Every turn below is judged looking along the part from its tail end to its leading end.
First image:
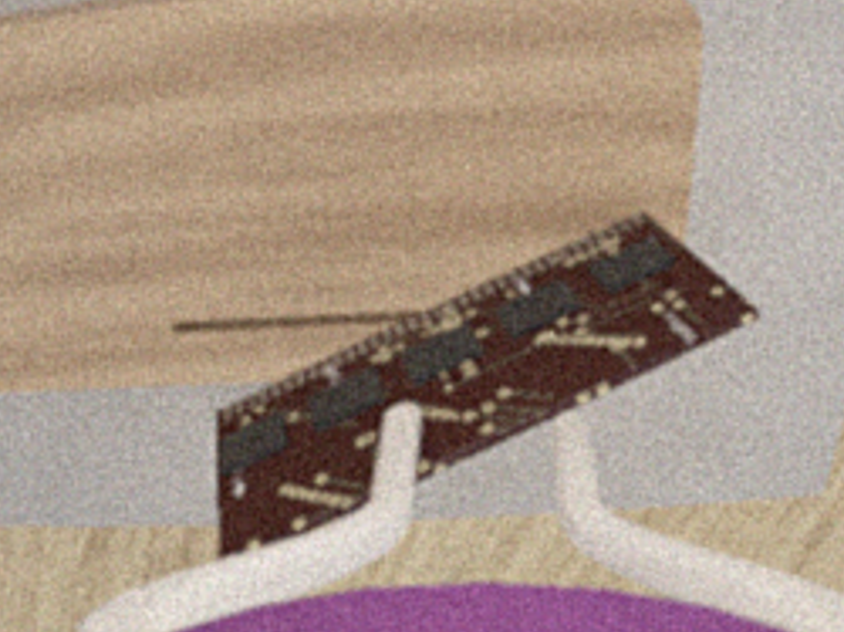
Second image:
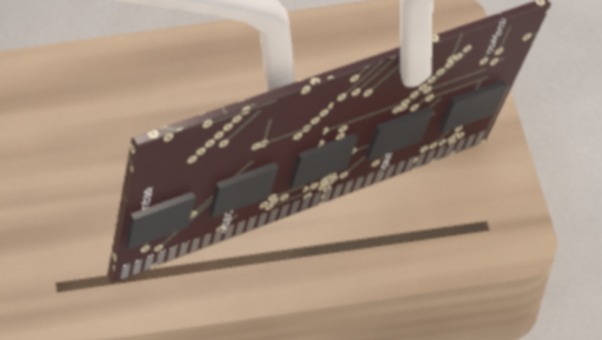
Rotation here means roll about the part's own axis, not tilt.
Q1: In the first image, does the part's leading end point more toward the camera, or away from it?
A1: away

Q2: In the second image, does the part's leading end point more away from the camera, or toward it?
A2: away

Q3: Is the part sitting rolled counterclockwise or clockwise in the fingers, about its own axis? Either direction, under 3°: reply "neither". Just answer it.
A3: counterclockwise
